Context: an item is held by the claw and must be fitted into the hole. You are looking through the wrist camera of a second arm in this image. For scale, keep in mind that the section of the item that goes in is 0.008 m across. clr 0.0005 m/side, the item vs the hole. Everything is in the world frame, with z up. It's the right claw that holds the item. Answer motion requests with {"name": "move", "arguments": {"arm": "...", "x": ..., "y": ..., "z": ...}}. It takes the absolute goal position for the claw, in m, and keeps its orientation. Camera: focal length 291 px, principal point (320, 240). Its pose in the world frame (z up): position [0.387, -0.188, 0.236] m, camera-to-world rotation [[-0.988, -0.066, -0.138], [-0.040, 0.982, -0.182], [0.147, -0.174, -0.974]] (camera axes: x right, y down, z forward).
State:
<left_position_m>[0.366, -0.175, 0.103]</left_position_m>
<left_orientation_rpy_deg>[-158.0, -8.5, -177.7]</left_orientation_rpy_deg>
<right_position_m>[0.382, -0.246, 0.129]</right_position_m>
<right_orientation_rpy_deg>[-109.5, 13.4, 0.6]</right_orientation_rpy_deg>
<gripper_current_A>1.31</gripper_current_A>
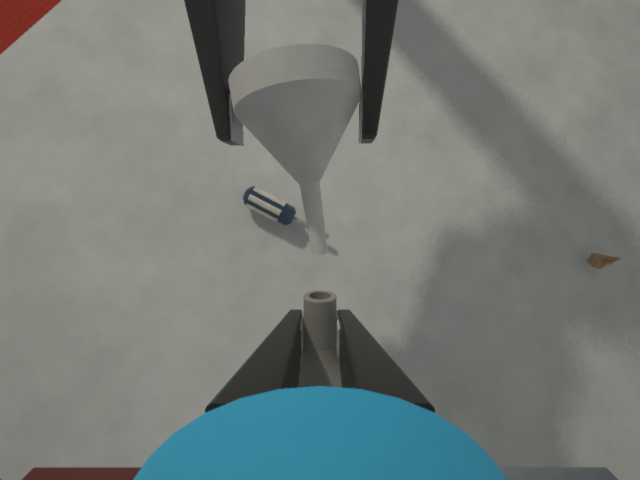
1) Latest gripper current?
1.31 A
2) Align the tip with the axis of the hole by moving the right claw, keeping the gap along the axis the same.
{"name": "move", "arguments": {"arm": "right", "x": 0.382, "y": -0.246, "z": 0.129}}
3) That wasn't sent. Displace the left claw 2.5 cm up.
{"name": "move", "arguments": {"arm": "left", "x": 0.366, "y": -0.175, "z": 0.128}}
